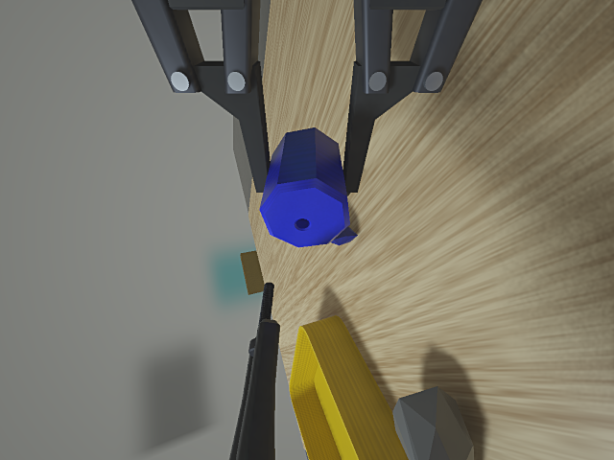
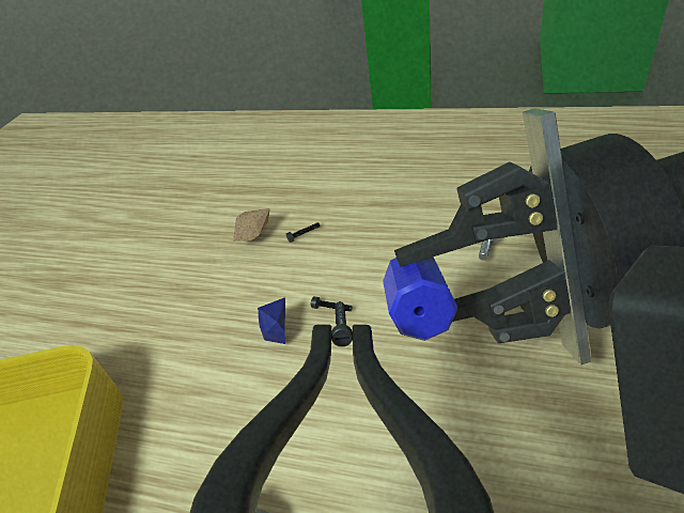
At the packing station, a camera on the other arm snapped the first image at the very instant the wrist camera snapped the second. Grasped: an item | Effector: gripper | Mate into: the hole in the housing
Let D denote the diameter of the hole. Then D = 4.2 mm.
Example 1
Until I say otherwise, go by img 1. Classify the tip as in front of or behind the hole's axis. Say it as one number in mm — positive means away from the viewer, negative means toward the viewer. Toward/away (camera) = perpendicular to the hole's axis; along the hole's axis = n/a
31.4
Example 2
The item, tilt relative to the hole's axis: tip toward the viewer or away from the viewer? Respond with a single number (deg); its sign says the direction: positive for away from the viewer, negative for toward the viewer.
2.1
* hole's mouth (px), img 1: [302, 224]
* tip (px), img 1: [269, 284]
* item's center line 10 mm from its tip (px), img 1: [266, 308]
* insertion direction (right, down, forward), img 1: [0.01, -0.70, 0.72]
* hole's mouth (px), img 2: [419, 311]
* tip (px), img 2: [339, 305]
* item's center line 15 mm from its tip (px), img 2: [341, 323]
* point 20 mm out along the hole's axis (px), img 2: [427, 336]
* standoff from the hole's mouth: 1.8 mm
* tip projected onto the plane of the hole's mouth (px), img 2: [339, 303]
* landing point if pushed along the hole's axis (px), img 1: [269, 281]
